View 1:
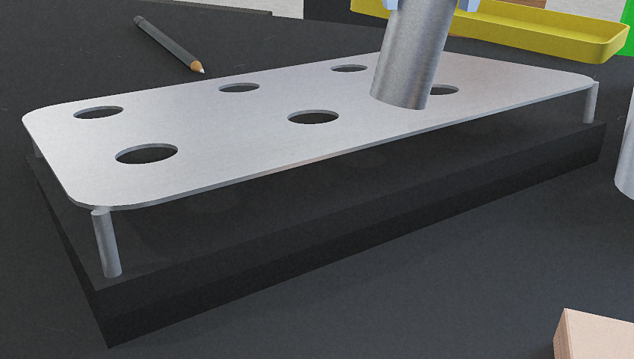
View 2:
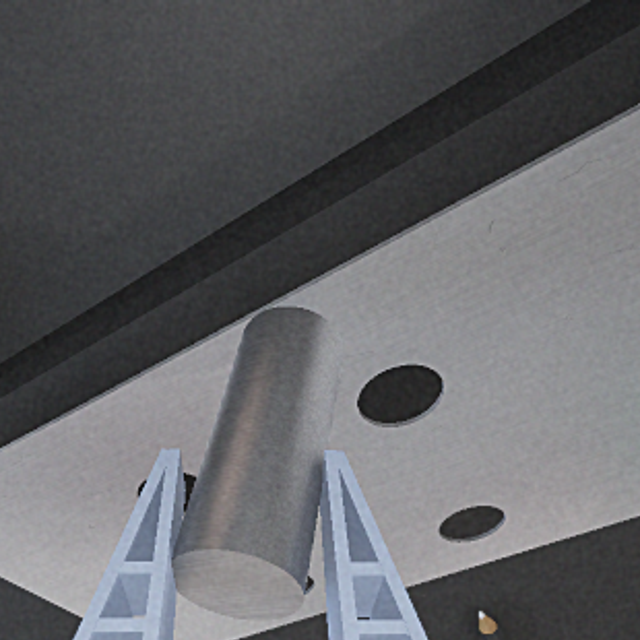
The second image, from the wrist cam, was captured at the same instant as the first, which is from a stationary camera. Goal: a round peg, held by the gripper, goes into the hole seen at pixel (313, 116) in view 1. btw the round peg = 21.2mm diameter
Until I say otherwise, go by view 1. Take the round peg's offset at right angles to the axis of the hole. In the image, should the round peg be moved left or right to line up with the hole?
Left
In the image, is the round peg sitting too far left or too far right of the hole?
Right
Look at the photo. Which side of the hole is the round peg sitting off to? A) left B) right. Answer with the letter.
B
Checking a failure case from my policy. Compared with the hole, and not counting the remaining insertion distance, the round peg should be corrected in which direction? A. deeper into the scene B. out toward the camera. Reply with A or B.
A
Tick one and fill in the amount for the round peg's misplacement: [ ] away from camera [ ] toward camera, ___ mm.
Toward camera, 24.0 mm
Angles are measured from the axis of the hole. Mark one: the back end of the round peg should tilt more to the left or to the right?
left
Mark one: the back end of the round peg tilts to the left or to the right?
right
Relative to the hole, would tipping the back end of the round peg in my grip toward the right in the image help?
No
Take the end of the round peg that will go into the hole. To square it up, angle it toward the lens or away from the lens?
Away from the lens
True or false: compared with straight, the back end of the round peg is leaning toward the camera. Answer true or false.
false
